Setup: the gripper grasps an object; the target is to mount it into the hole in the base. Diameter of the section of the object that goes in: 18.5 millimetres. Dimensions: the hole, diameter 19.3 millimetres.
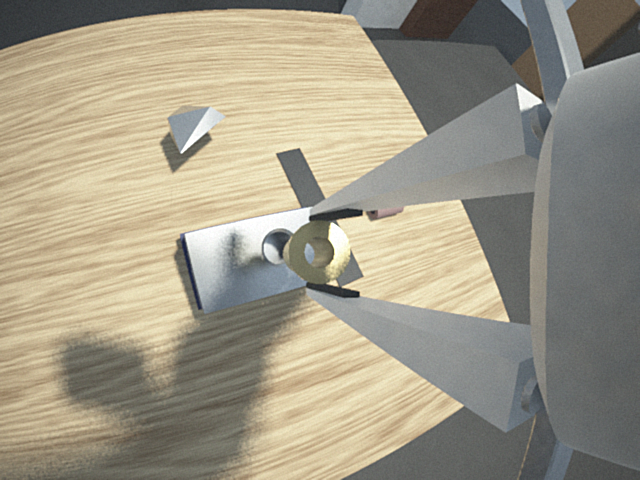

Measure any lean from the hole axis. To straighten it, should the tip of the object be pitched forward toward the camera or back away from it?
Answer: The tip should be pitched forward toward the camera.

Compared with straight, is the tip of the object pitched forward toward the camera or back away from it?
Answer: The tip is pitched back away from the camera.

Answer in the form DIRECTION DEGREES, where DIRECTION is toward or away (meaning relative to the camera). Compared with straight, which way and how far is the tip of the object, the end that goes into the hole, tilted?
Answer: away 9

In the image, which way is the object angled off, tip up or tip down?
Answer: Tip down

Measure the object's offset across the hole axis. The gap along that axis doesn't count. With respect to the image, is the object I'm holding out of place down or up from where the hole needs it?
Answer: down

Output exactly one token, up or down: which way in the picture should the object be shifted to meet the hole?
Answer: up
